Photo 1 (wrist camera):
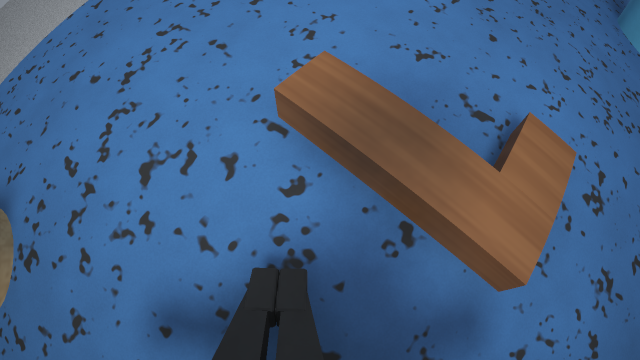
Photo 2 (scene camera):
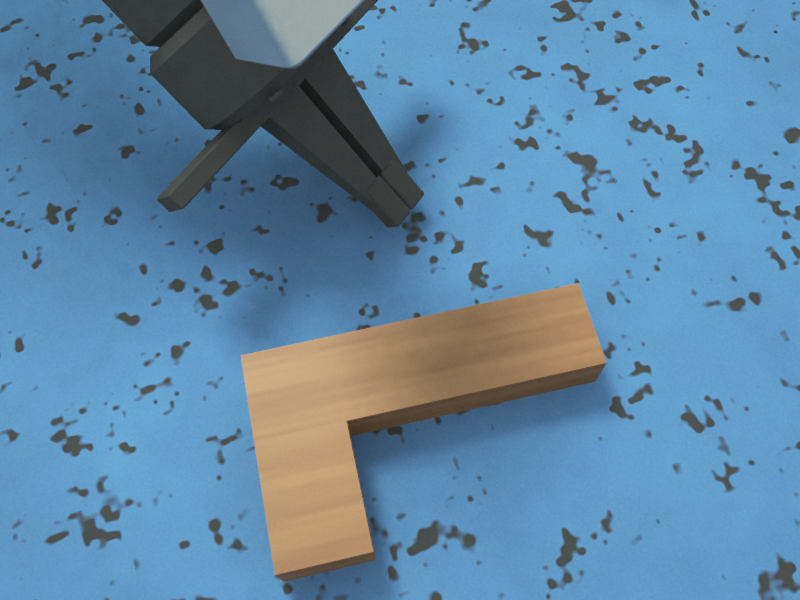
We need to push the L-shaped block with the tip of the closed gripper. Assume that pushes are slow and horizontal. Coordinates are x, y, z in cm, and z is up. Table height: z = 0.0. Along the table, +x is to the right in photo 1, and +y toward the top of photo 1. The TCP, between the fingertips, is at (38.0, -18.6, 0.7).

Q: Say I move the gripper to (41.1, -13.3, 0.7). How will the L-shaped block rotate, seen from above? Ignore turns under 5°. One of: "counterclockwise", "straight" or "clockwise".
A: clockwise
